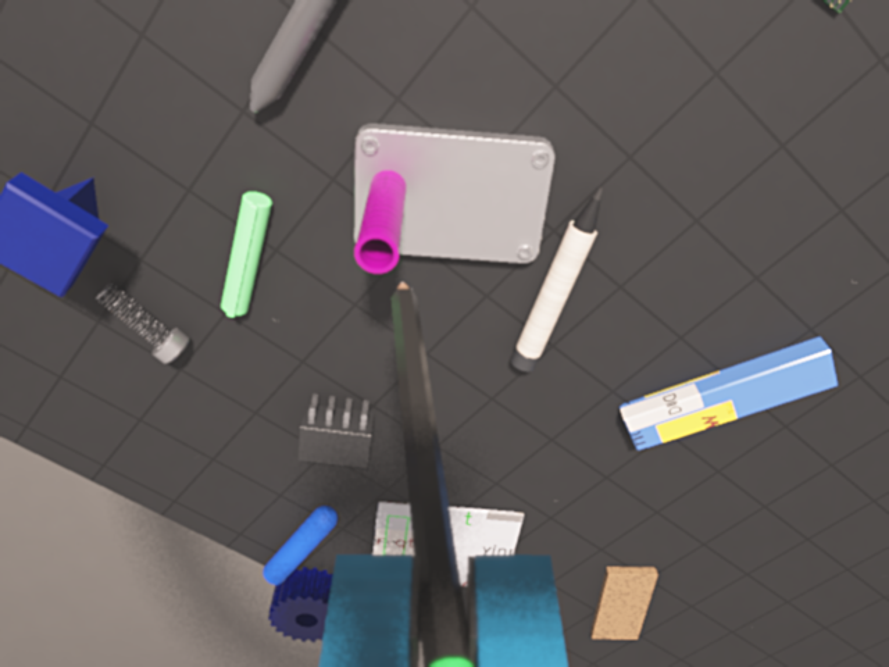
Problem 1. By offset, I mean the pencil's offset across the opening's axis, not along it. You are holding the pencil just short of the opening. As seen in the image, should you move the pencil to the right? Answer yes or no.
No

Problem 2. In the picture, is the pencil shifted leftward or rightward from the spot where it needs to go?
It's shifted rightward.

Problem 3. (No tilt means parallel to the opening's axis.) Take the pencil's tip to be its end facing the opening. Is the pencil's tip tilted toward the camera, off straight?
No.

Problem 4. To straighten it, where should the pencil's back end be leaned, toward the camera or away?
It should be leaned away from the camera.

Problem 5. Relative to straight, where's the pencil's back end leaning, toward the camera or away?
It's leaning toward the camera.

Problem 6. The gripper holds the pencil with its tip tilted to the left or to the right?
The tip is tilted to the left.

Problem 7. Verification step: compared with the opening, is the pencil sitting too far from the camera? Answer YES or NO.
YES

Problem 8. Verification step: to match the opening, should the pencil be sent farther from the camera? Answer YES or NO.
NO

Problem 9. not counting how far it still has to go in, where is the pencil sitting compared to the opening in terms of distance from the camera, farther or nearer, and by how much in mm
farther, 3.5 mm
